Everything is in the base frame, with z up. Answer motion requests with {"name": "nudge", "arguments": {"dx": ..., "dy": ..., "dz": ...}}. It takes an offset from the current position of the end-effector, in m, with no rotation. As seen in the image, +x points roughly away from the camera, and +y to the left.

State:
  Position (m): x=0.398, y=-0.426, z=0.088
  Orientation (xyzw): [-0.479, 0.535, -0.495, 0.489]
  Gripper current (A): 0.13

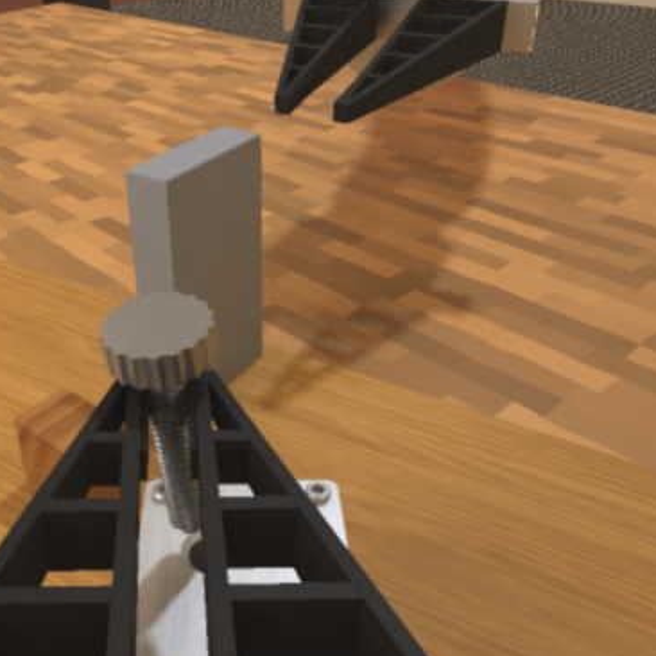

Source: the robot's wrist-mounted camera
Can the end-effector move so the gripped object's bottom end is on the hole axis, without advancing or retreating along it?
{"name": "nudge", "arguments": {"dx": -0.001, "dy": -0.005, "dz": 0.000}}
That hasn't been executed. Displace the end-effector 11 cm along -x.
{"name": "nudge", "arguments": {"dx": -0.110, "dy": 0.000, "dz": 0.000}}
